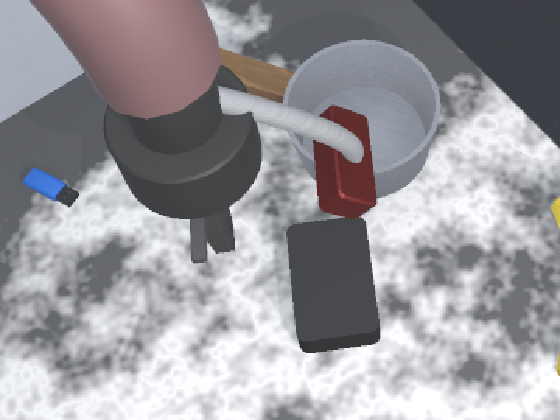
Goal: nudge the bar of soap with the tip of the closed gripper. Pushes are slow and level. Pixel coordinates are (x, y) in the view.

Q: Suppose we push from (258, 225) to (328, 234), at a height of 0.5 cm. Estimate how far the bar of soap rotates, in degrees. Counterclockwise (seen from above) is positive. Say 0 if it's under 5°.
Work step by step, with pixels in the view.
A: In the view, it goes mostly right.
The center of mass is at (333, 283).
The push's line passes above the center of mass.
Pushing right, above the center of mass, turns it clockwise.
Answer: -29
